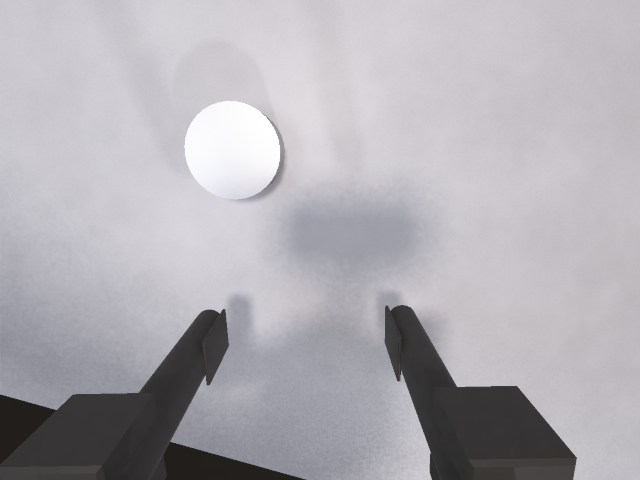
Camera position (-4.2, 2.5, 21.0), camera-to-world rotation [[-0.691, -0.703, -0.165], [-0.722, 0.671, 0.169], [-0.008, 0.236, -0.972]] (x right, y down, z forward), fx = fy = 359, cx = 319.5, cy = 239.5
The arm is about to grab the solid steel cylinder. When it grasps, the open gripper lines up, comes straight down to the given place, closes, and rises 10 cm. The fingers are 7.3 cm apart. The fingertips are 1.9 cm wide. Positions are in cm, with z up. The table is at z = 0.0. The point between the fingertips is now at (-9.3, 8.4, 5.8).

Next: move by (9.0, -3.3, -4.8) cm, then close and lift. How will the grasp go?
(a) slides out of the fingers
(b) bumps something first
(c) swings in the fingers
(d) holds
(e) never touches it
d
